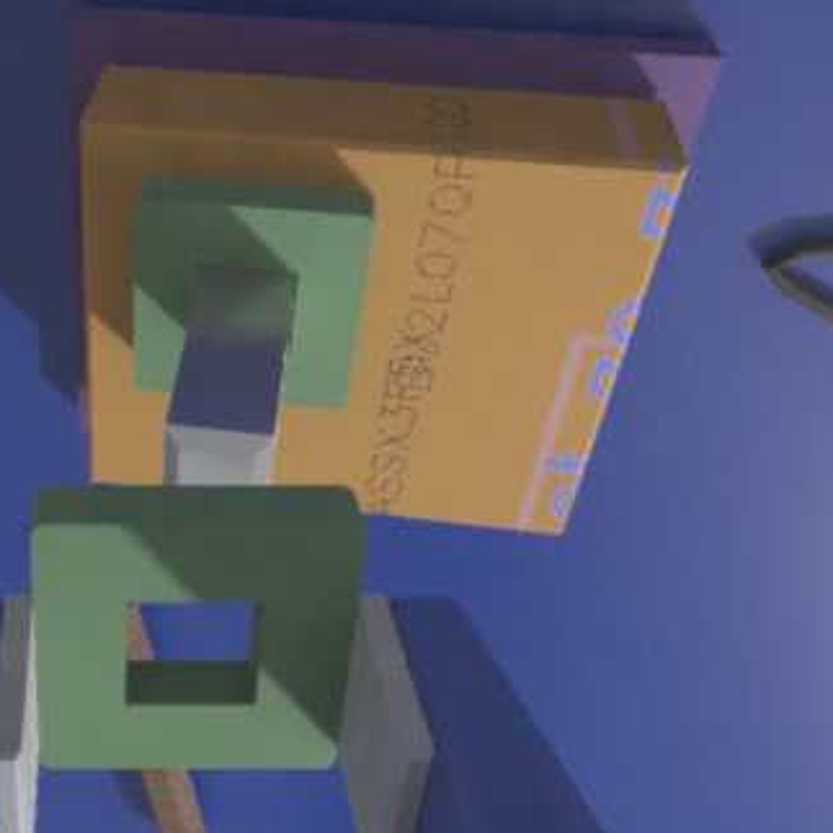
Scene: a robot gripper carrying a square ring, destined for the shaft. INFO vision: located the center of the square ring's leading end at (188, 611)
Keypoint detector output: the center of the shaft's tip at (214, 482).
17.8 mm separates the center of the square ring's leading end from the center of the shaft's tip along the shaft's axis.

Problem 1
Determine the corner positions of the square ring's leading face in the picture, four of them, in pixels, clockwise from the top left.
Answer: (33, 483), (357, 483), (323, 722), (42, 722)
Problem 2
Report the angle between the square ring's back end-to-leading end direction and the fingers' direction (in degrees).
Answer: 0°
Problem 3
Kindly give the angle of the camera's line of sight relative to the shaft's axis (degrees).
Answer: 41°
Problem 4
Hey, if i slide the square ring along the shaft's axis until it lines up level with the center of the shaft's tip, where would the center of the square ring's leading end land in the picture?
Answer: (212, 482)
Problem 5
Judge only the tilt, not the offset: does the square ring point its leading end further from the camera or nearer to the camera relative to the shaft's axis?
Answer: Further
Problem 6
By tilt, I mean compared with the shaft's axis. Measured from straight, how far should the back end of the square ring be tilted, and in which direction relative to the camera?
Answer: 10°, away from the camera
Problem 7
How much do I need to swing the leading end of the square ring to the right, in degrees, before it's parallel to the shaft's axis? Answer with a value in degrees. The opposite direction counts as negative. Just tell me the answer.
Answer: +10
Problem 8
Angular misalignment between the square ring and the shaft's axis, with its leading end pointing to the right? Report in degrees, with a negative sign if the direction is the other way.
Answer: -10
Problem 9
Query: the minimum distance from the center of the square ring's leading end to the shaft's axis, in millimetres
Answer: 0.2 mm
